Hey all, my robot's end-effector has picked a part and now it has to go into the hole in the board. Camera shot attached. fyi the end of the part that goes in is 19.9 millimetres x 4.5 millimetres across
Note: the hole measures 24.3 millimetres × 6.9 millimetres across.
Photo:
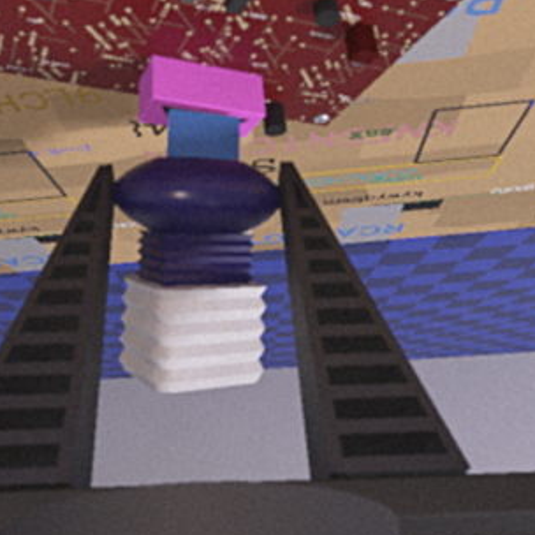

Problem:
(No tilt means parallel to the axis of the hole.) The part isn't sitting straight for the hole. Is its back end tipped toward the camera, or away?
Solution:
Away
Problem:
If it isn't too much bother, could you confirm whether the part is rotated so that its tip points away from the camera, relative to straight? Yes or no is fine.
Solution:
No
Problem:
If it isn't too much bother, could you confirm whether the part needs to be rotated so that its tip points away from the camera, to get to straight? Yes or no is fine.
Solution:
Yes
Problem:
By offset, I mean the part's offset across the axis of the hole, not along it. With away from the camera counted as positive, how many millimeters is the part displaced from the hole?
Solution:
-6 mm
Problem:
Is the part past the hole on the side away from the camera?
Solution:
No
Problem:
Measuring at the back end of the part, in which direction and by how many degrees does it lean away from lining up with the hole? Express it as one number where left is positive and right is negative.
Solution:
+5°
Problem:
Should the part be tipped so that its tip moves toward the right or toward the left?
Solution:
Its tip should move toward the left.
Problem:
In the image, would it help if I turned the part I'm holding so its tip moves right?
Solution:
No
